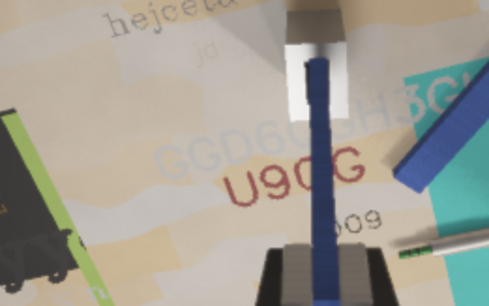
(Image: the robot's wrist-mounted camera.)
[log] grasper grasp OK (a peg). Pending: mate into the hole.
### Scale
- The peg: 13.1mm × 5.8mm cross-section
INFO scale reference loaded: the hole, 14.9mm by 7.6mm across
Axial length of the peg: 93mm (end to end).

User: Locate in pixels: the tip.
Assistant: (317, 75)

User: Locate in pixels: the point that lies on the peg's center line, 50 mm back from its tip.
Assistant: (321, 183)

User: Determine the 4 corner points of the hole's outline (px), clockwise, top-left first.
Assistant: (304, 61), (328, 60), (330, 103), (306, 104)

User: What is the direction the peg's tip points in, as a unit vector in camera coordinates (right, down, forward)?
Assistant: [0.00, -0.61, 0.79]

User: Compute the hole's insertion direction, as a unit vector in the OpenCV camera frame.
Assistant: [0.00, -0.46, 0.89]

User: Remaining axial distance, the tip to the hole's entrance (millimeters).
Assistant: 4.0 mm

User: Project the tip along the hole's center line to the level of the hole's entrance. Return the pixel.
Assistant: (317, 70)

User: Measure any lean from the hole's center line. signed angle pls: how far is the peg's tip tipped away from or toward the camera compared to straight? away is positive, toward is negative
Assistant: -10°

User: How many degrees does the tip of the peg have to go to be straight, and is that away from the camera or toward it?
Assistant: 10°, away from the camera

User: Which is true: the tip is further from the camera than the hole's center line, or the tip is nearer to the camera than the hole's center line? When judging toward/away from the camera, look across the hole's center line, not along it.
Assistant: nearer
